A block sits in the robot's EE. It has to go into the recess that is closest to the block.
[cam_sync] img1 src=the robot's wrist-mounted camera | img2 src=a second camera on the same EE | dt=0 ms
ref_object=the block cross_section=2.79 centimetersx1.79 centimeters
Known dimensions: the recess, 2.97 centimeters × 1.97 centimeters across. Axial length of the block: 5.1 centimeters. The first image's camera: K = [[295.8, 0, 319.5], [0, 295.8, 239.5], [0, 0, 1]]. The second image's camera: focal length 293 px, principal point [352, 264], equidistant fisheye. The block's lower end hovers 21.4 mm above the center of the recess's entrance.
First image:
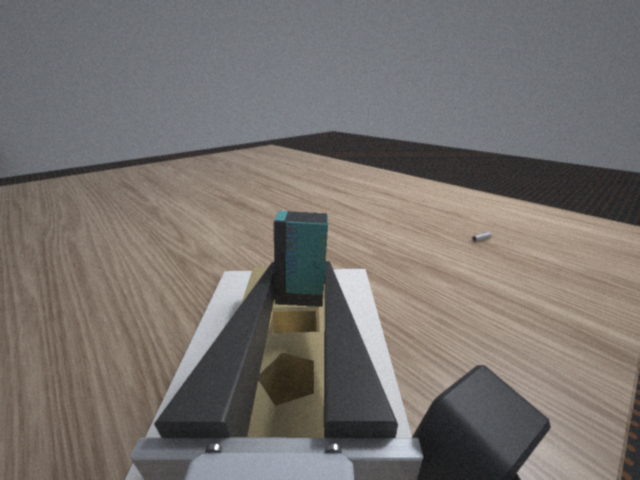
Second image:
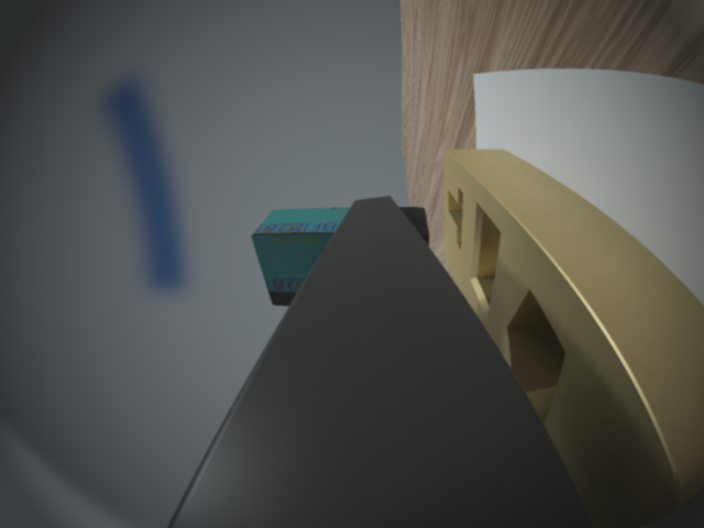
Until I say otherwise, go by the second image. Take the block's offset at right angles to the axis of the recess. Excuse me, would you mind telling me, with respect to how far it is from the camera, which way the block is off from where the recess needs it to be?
Too near the camera
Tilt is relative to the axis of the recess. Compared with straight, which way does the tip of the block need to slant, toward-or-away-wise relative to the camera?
Away from the camera
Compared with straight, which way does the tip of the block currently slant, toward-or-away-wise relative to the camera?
Toward the camera
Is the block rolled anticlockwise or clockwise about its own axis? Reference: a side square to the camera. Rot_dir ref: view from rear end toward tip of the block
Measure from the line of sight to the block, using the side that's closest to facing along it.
Clockwise
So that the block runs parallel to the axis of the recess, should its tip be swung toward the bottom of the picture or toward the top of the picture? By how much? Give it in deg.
Up, 6°
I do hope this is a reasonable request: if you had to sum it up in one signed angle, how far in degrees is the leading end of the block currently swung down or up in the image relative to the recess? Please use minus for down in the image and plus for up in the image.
-6°
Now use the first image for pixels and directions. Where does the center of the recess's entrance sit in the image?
[293, 319]
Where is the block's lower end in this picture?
[299, 297]
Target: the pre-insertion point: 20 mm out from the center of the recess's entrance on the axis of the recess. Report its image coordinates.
[291, 294]
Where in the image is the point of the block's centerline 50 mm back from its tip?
[302, 219]
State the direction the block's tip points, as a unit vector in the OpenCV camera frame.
[-0.05, 0.92, 0.39]
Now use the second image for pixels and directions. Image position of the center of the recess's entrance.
[483, 260]
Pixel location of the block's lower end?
[424, 259]
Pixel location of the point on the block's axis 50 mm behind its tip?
[274, 257]
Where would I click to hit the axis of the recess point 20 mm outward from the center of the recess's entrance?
[427, 264]
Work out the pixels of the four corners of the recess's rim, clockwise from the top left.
[477, 208], [497, 235], [485, 311], [471, 278]
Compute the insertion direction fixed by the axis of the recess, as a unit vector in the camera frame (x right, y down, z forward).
[0.99, -0.08, -0.13]
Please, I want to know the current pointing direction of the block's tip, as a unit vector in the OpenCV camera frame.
[0.99, 0.02, -0.16]
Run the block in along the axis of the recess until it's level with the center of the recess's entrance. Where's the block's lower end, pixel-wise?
[489, 254]
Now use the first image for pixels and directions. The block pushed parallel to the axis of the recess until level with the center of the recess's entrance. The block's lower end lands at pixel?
[301, 324]
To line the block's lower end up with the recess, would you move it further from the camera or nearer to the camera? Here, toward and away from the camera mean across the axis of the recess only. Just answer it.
Further
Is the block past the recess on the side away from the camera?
No
